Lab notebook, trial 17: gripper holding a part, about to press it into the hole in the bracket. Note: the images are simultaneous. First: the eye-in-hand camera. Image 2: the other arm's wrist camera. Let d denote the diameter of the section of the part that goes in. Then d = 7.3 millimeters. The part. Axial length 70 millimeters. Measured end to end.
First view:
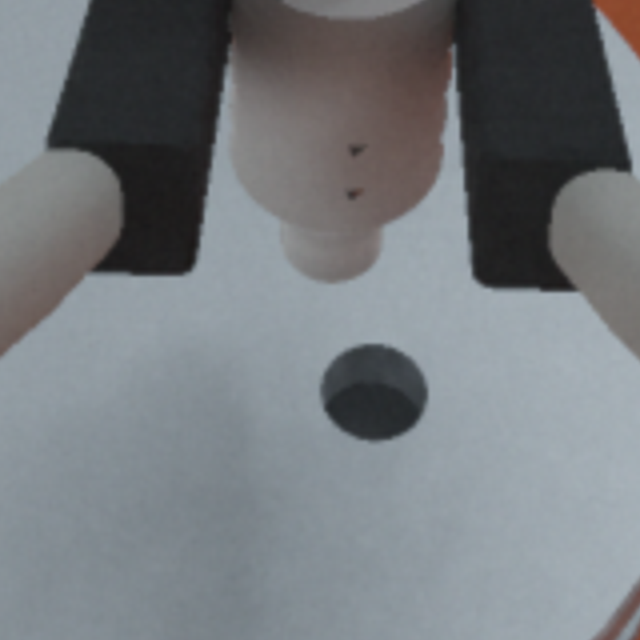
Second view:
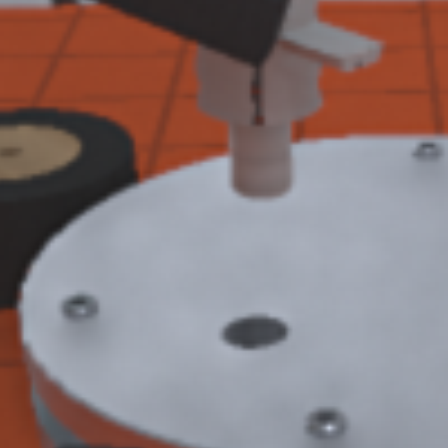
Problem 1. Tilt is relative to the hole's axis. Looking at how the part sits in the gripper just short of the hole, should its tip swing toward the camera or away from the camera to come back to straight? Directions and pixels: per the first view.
Its tip should swing 2° away from the camera.
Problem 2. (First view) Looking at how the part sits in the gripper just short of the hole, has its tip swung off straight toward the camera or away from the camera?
Its tip has swung 2° toward the camera.
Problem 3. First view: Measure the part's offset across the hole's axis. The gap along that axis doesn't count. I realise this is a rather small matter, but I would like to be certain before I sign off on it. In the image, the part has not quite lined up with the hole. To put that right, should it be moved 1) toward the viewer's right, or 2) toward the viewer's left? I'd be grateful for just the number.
1
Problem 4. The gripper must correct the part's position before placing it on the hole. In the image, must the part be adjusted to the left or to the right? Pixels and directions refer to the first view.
To the right
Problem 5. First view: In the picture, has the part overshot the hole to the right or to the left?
It has overshot to the left.
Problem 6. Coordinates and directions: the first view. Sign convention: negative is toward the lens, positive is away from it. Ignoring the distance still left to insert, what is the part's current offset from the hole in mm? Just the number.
1
